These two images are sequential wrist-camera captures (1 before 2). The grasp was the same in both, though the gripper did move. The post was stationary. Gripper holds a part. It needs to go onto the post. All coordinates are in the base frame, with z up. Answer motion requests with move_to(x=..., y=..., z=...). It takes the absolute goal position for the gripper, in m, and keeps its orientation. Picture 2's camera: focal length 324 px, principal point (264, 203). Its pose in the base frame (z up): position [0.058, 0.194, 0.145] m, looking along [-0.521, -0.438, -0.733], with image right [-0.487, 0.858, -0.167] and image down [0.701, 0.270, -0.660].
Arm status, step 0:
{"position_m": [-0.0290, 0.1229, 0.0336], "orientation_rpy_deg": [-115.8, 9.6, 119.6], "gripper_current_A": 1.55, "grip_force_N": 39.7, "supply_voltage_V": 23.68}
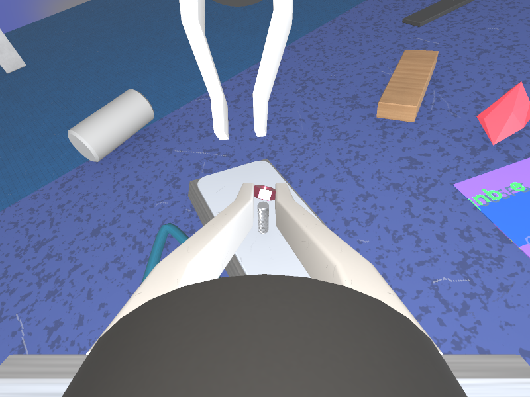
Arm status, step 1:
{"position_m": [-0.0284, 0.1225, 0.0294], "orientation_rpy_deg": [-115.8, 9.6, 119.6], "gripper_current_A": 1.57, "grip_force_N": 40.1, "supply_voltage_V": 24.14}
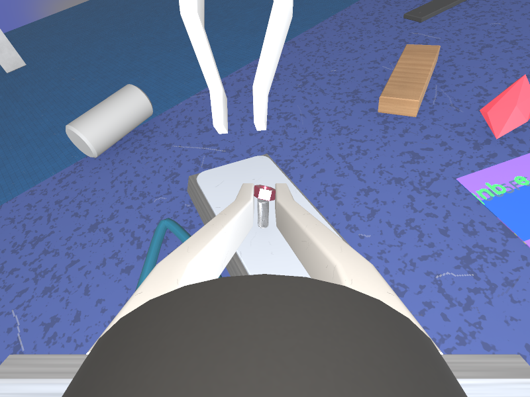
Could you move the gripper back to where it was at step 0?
move_to(x=-0.0290, y=0.1229, z=0.0336)
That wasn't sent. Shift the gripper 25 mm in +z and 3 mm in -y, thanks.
move_to(x=-0.0284, y=0.1195, z=0.0544)
